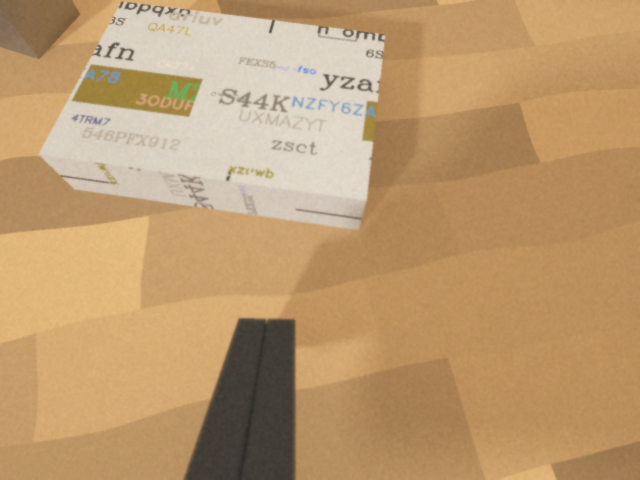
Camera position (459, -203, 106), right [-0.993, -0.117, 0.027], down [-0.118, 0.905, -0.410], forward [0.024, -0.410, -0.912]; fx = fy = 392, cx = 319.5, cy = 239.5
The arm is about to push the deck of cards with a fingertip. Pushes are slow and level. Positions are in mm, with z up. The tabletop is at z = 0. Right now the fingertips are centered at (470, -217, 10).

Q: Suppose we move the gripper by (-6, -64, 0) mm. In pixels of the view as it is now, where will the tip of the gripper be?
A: (324, 134)

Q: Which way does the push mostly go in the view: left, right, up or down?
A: up

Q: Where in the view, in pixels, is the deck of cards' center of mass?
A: (233, 109)

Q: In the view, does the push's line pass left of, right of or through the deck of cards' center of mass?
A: Right of it

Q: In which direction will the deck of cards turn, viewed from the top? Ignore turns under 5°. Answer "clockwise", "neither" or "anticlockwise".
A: anticlockwise
